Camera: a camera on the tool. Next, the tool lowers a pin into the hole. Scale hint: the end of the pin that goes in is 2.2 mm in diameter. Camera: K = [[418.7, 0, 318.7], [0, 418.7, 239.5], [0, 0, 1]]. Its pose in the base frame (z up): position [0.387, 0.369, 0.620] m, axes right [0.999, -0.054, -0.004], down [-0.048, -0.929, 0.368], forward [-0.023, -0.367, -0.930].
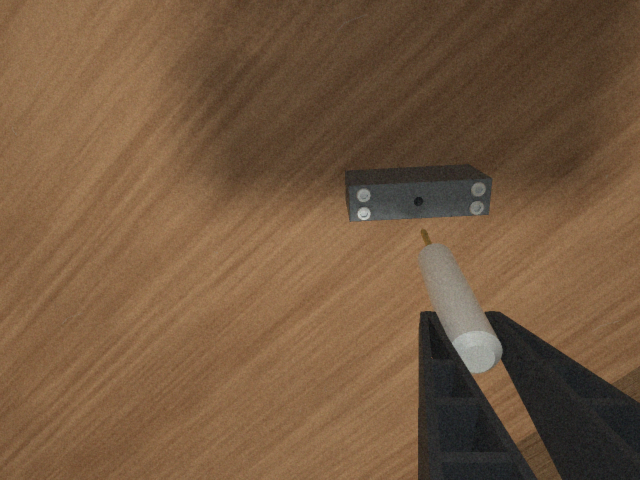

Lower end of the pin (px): (422, 228)
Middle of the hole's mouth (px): (418, 201)
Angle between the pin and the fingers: 4°
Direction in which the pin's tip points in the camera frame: [0.08, -0.37, 0.93]
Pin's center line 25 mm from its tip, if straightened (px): (440, 256)
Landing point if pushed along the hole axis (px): (416, 220)

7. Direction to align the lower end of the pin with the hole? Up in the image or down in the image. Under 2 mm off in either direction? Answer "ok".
Up

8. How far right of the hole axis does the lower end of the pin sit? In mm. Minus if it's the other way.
-0.2

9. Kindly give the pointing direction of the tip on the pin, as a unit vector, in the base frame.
[0.08, 0.00, -1.00]

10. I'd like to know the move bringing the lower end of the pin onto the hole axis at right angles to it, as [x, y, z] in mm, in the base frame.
[0.6, 7.5, 0.0]

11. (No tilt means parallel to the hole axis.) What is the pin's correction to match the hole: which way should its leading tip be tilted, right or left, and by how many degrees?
Left, 4 degrees

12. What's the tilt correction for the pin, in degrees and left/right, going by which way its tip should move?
4° left

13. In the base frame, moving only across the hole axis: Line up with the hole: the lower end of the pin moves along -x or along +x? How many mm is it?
0.6 mm +x

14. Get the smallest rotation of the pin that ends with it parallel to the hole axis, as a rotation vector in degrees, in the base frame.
[0, 4, 0]
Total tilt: 4°
